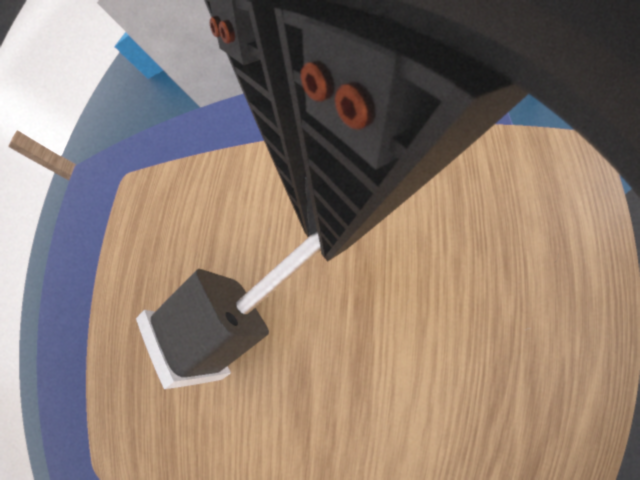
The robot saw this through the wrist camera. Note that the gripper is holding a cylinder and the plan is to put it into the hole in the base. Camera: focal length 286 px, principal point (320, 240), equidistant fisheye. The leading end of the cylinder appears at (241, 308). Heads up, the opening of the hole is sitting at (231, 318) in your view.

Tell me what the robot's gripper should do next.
Tilt the cylinder's back end 9° away from the camera, pivoting on its tip. Move the cylinder 0.7 mm down in the image and 1.5 mm toward the camera. Then push it straight in.
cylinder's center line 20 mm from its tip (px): (270, 283)
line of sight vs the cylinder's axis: 57°
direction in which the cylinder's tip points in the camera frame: [-0.73, 0.65, 0.21]
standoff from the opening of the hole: 6.7 mm
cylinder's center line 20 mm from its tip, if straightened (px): (272, 281)
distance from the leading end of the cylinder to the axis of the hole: 1.7 mm
